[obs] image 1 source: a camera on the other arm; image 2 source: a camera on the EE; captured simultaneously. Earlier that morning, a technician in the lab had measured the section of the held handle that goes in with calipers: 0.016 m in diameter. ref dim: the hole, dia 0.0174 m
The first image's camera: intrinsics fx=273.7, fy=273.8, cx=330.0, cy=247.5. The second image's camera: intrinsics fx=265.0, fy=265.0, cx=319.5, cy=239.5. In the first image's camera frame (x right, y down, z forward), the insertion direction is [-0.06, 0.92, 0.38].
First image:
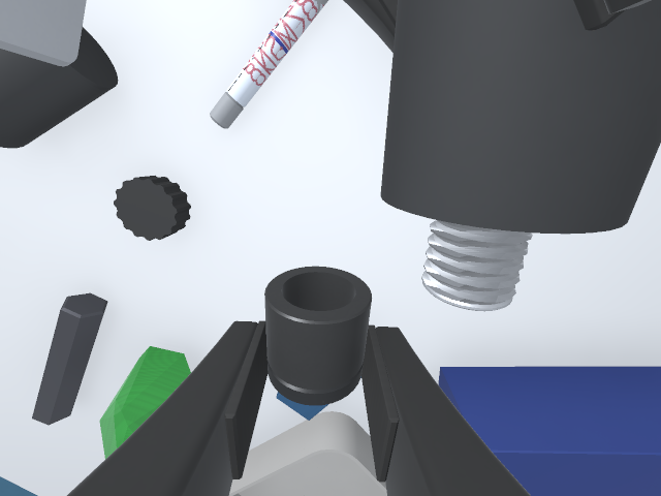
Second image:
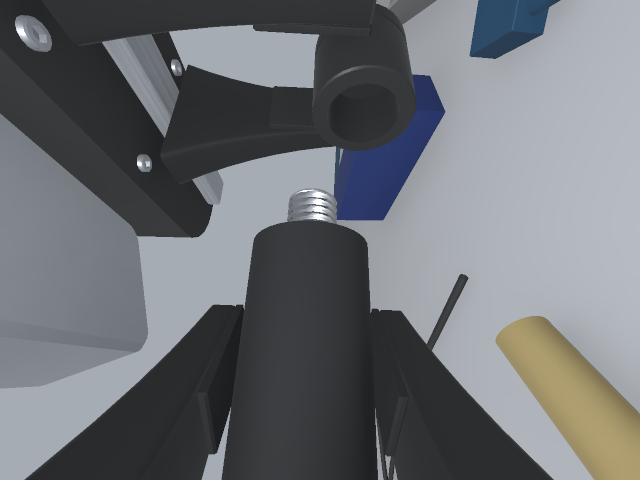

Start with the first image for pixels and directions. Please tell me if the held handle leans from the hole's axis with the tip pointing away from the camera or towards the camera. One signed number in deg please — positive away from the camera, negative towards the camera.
1
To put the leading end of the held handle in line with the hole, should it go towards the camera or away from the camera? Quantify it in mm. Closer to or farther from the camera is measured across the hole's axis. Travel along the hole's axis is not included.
Away, 3.8 mm
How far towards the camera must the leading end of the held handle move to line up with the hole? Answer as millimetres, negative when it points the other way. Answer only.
-3.8
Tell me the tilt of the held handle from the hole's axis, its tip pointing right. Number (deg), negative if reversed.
3
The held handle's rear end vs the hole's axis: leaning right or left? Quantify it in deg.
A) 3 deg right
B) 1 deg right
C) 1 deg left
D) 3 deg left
D
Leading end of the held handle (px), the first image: (464, 288)
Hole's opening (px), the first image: (319, 289)
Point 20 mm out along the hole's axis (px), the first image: (322, 205)
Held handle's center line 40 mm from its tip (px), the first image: (521, 27)
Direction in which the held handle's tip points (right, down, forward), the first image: [0.00, 0.92, 0.38]
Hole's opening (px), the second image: (362, 116)
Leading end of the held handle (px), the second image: (312, 201)
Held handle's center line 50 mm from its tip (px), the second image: (305, 372)
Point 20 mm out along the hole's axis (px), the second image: (366, 184)
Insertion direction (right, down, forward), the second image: [0.02, -0.92, 0.39]
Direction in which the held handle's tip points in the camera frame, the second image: [0.02, -0.90, 0.44]
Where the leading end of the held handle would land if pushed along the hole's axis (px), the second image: (313, 180)
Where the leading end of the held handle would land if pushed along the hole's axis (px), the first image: (454, 324)
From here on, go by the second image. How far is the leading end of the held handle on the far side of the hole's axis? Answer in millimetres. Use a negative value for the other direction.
26.2
